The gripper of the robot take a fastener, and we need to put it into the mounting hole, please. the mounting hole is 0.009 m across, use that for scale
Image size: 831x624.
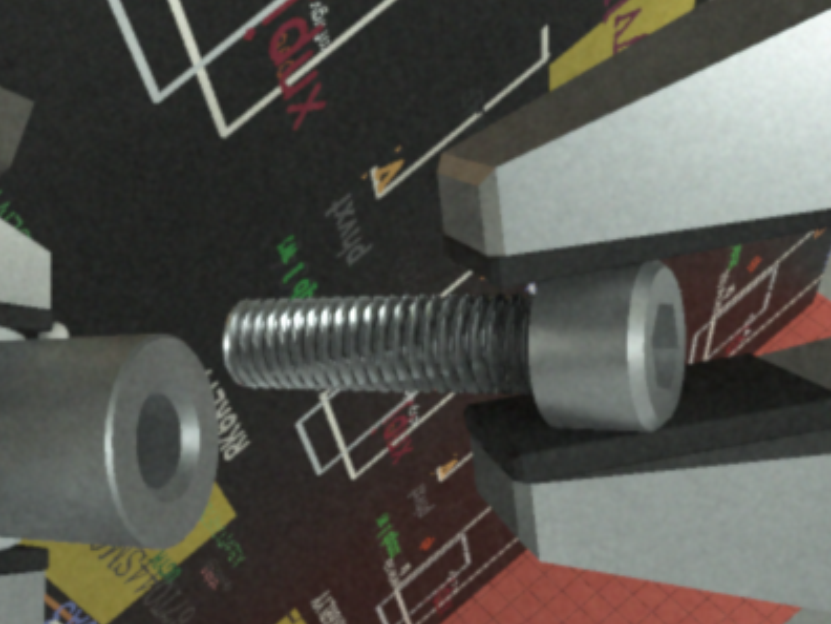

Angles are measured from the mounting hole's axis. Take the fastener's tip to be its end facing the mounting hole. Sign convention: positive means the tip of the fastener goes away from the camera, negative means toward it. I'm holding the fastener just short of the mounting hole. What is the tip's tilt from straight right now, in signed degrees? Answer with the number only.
6

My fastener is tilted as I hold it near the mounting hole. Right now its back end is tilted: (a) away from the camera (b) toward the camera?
b

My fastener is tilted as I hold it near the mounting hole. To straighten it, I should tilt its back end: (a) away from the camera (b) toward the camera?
a

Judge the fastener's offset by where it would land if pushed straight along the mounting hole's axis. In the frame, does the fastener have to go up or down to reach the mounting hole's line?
It has to go down in the frame.

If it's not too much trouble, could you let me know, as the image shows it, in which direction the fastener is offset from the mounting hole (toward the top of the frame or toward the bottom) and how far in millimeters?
Toward the top of the frame, 8.9 mm

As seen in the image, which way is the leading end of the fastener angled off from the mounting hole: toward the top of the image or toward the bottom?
top
